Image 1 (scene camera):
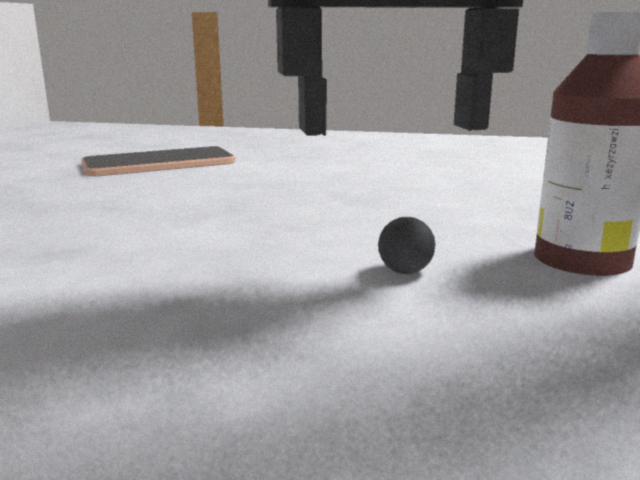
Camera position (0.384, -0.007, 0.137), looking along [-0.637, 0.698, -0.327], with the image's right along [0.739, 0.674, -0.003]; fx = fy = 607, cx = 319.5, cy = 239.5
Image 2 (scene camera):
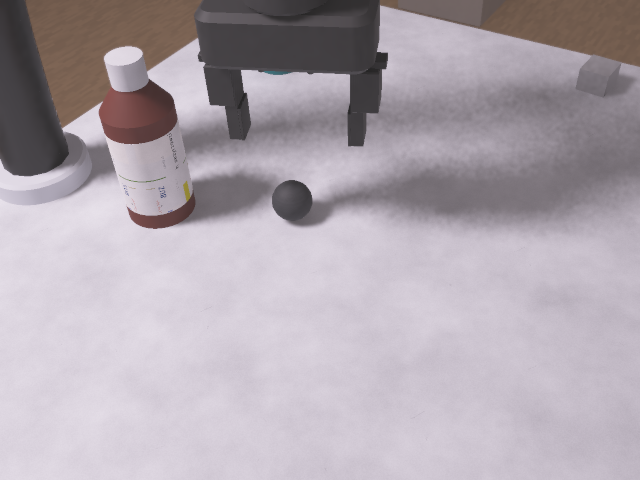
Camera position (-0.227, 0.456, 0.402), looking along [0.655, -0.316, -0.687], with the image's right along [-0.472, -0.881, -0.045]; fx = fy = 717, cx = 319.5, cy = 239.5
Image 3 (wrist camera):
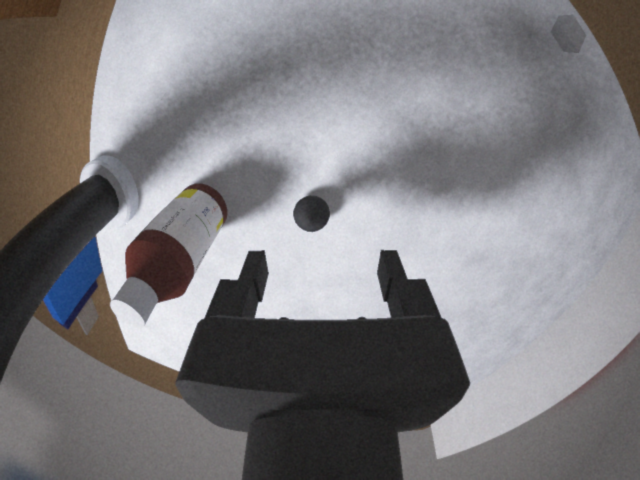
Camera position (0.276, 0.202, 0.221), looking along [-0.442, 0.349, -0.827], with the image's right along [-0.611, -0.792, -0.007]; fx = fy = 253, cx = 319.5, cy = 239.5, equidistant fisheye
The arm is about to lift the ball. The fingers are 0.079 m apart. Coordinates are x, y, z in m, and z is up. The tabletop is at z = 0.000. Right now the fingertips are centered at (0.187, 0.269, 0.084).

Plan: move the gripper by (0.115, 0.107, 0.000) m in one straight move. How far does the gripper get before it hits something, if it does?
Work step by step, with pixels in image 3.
Path of the gripper's tip: (322, 262) to (129, 231)
Height above the table: 0.084 m to 0.084 m
After 0.048 m, a finger hits the bottle at (165, 288).
Answer: About 0.048 m

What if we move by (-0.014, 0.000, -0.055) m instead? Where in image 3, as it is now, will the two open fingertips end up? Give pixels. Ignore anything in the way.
(288, 233) and (375, 232)

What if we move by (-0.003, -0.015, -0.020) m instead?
(288, 238) and (392, 238)

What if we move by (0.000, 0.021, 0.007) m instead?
(245, 280) and (354, 281)

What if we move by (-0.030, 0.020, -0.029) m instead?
(280, 272) and (369, 272)
